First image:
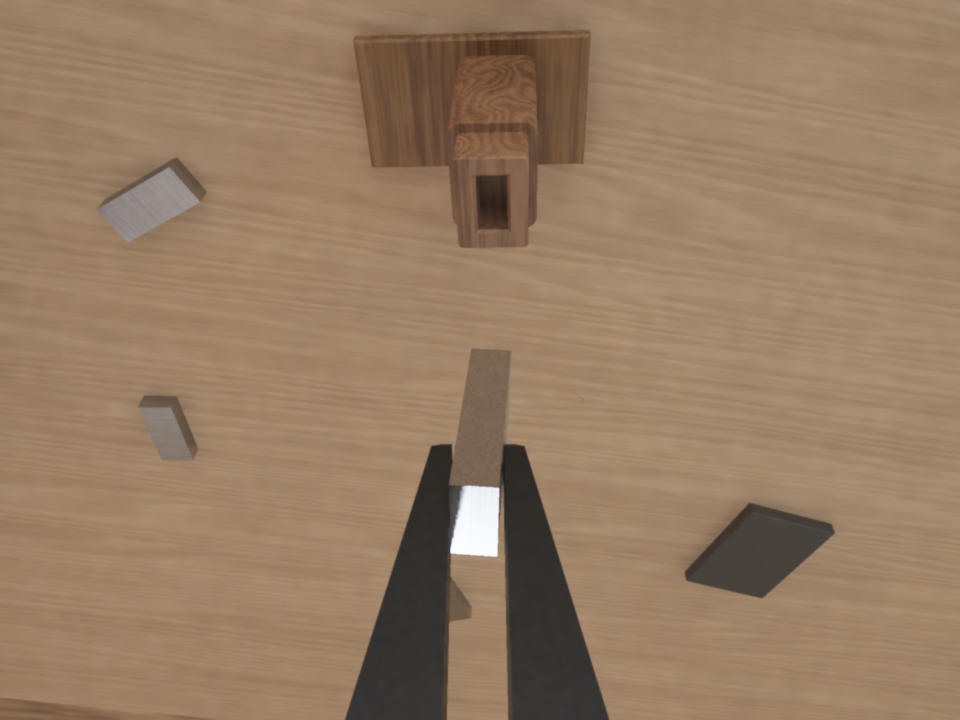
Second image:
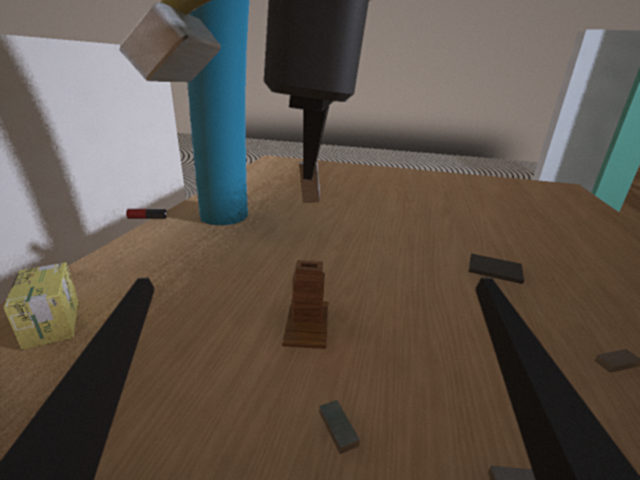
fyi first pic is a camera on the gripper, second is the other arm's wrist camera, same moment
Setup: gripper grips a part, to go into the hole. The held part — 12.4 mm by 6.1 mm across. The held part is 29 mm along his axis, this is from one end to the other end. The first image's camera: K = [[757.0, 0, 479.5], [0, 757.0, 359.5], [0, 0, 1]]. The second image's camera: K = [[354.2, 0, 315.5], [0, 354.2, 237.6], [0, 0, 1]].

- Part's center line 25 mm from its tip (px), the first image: (476, 497)
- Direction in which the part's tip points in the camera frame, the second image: [0.08, 0.88, 0.46]
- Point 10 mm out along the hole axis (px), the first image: (490, 230)
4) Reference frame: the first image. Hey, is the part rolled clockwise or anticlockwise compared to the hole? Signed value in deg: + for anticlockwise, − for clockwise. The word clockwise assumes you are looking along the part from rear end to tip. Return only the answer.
-2.3
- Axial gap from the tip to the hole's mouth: 53 mm
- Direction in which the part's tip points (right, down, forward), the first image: [0.08, -0.58, 0.81]
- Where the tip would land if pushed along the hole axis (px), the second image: (309, 264)
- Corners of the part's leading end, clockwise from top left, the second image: (303, 200), (320, 199), (319, 202), (302, 203)
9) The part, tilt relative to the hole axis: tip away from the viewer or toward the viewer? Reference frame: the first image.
Away
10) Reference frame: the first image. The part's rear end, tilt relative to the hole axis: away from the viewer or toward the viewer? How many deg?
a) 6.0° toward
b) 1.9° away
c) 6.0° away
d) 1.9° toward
a
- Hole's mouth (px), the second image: (309, 264)
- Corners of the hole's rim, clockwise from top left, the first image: (475, 177), (507, 177), (507, 231), (478, 231)
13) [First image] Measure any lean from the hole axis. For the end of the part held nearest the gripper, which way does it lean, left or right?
left
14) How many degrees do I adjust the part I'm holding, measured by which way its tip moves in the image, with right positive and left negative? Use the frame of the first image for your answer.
-2.8°
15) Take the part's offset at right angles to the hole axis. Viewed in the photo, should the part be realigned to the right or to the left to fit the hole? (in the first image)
Left
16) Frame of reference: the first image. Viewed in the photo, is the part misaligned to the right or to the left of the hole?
Right
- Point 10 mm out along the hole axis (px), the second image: (309, 253)
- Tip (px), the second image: (311, 201)
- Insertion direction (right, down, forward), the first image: [0.04, -0.66, 0.75]
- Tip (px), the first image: (490, 381)
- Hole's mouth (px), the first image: (492, 205)
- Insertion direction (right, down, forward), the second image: [-0.03, 0.90, 0.43]
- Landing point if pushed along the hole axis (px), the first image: (497, 206)
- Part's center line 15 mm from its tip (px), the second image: (309, 181)
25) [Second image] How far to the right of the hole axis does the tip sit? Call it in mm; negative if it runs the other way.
1
